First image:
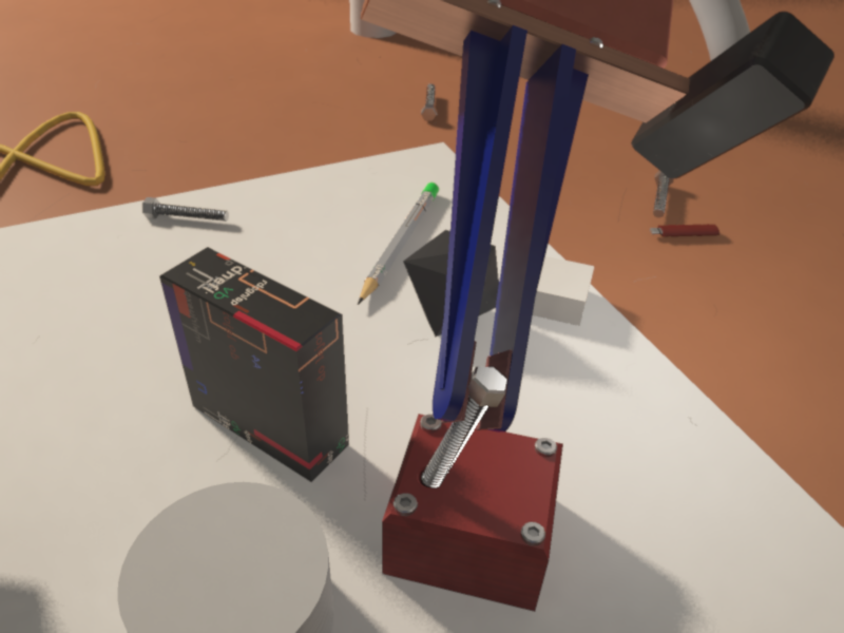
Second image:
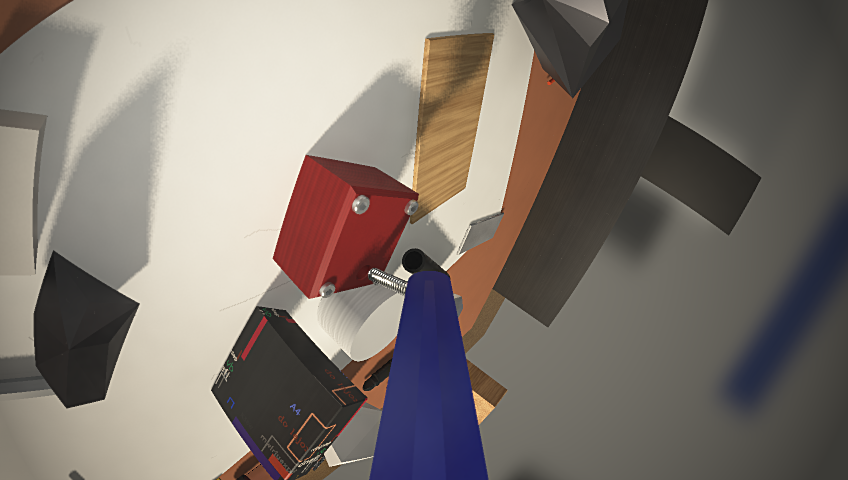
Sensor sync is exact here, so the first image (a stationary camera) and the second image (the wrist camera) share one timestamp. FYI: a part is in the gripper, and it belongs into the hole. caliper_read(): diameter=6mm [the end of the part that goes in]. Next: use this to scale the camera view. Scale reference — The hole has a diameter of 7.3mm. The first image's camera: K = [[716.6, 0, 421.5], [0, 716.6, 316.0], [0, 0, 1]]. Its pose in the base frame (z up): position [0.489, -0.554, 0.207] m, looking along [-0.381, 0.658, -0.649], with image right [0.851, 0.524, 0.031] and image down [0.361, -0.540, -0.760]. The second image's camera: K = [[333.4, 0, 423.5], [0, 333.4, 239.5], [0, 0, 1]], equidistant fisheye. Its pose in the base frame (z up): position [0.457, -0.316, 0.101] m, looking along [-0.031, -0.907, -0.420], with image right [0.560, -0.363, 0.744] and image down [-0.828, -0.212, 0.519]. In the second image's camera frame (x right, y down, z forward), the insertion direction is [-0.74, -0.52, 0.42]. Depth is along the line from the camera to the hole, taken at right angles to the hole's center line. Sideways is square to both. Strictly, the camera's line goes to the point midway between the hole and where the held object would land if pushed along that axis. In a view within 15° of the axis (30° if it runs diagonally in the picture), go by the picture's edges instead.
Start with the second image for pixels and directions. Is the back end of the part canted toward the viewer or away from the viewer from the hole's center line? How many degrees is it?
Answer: 15° toward
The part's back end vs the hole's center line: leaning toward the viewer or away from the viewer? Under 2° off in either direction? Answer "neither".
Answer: Toward
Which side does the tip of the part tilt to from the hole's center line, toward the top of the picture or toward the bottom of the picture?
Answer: Down
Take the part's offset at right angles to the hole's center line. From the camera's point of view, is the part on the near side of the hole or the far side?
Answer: The far side.
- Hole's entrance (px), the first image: [430, 476]
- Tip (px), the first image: [430, 480]
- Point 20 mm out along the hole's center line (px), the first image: [433, 433]
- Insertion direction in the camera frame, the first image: [-0.03, 0.76, 0.65]
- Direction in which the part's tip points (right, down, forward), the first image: [-0.35, 0.74, 0.57]
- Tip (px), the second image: [372, 273]
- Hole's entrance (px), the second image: [363, 272]
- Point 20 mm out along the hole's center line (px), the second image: [396, 300]
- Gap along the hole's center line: 2 mm
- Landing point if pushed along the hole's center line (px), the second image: [368, 270]
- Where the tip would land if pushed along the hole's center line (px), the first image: [430, 485]
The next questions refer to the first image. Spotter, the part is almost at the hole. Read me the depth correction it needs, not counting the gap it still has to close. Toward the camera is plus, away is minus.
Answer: -3 mm
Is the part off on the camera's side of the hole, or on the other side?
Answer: the camera's side
